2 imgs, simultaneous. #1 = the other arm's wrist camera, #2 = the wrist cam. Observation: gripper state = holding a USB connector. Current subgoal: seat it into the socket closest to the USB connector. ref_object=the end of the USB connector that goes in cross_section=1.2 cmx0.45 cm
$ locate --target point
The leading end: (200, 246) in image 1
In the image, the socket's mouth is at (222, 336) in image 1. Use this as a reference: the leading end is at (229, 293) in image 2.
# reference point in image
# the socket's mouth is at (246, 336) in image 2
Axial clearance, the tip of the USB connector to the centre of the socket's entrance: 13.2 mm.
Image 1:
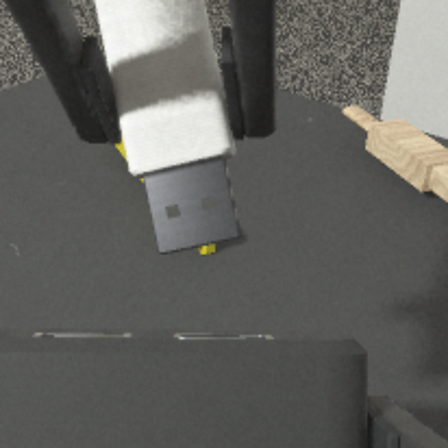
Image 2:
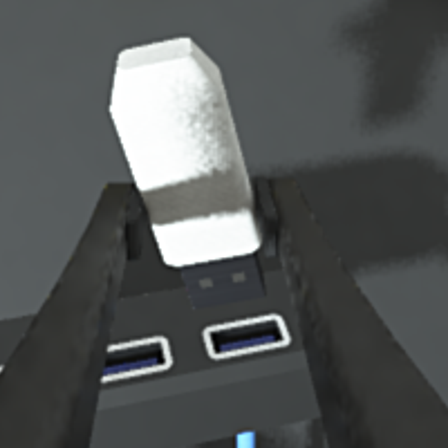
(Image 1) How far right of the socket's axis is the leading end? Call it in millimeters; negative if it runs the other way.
-3.3
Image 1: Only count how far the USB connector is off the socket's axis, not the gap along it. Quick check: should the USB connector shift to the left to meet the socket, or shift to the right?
It should shift to the right.
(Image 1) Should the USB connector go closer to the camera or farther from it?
Farther
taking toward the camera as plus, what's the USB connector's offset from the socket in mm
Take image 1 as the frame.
+2.2 mm
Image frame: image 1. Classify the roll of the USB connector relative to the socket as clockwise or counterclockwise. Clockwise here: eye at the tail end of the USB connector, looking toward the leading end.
clockwise
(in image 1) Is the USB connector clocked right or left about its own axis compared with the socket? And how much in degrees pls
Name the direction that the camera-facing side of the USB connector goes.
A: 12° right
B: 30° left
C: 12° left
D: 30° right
C
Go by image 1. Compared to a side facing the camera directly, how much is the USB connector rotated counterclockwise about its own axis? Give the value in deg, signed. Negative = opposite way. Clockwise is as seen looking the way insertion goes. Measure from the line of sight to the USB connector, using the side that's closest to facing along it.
-7
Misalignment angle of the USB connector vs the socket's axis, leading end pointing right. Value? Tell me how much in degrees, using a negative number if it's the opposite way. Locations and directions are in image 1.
+12
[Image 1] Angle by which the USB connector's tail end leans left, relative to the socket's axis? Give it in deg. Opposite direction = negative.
+12
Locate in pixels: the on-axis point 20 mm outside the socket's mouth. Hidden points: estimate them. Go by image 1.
(223, 201)
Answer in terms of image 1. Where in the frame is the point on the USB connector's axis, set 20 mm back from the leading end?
(173, 113)
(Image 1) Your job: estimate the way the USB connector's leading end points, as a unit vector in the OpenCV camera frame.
[0.20, 0.98, -0.03]
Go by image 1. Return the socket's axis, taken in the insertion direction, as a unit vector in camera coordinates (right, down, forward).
[-0.01, 1.00, -0.01]
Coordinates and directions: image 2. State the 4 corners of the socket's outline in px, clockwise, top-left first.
(208, 332), (276, 319), (284, 340), (214, 354)
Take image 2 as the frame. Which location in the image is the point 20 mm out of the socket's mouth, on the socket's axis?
(246, 250)
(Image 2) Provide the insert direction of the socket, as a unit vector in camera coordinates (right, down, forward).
[0.03, 0.87, 0.49]
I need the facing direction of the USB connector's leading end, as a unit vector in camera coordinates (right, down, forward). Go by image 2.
[0.24, 0.83, 0.50]
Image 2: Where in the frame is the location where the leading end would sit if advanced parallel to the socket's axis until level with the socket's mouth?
(229, 348)
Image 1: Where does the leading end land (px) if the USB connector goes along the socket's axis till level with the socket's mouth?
(200, 337)
